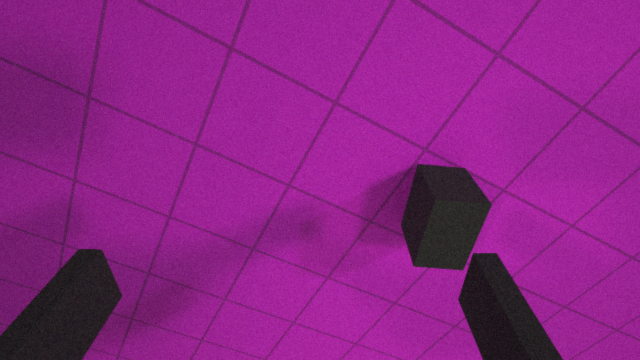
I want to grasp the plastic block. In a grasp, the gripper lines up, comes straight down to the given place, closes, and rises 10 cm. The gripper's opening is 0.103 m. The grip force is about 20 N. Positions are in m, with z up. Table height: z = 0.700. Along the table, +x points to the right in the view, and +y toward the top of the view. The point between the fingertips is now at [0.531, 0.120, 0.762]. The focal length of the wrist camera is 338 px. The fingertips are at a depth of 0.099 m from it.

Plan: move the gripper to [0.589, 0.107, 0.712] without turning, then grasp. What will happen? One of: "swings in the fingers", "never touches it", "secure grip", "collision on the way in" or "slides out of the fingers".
secure grip

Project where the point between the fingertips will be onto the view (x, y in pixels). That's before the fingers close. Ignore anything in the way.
[432, 210]

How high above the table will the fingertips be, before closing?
0.012 m

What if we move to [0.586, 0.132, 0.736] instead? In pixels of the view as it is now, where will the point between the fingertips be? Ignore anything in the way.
[457, 192]

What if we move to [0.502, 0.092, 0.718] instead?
[237, 245]

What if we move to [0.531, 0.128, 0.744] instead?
[291, 216]

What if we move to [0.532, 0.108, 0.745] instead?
[298, 262]

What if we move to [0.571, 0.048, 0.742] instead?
[389, 357]

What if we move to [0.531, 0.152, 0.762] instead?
[281, 182]

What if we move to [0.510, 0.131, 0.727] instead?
[239, 180]
